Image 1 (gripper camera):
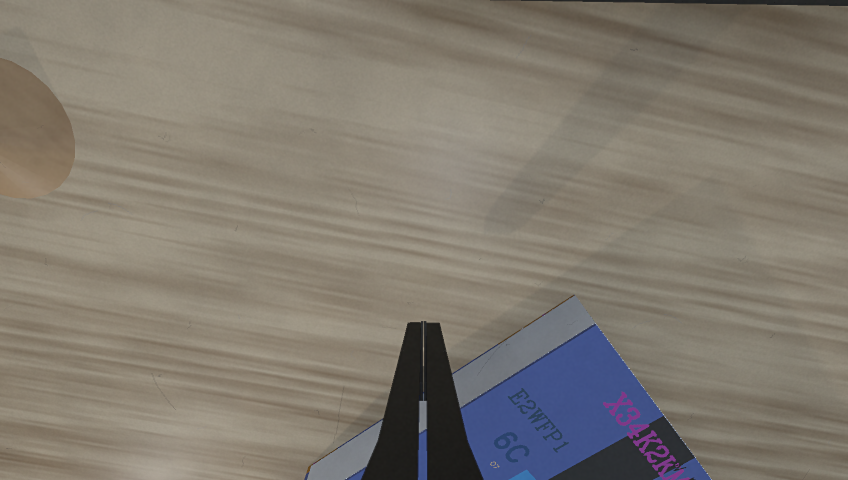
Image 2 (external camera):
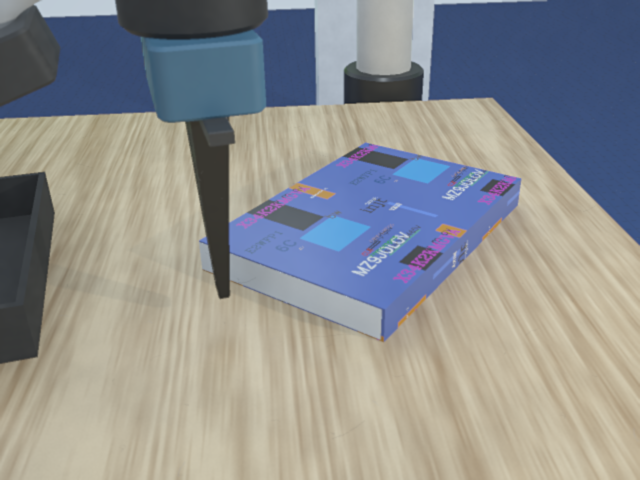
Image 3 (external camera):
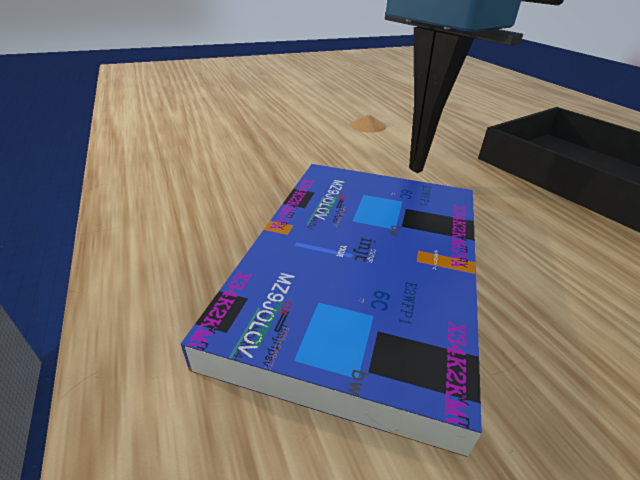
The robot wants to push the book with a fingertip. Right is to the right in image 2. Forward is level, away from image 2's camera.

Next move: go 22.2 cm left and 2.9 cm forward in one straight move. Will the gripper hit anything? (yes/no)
yes
